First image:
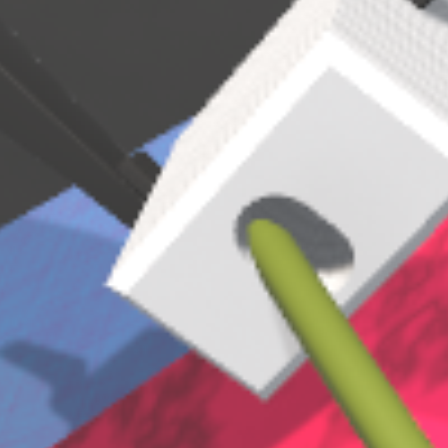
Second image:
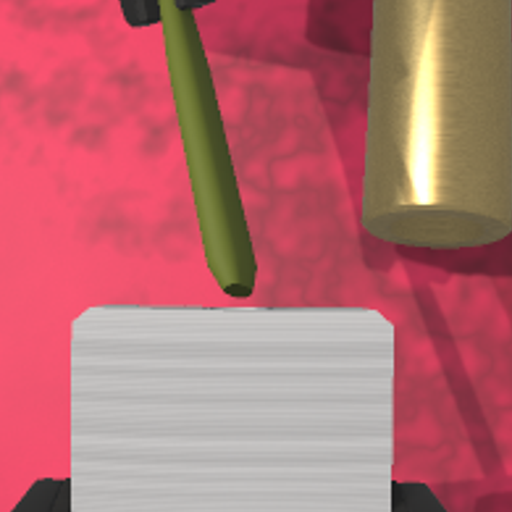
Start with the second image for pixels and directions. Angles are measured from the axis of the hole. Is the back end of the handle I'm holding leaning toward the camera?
No.
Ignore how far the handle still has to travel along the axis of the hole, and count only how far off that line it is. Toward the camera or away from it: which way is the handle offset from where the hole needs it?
Toward
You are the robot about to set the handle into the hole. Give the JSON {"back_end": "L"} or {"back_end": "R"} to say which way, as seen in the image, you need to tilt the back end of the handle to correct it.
{"back_end": "R"}
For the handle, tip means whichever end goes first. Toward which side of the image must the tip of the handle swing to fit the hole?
Left
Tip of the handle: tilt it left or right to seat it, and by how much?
Left by 12°
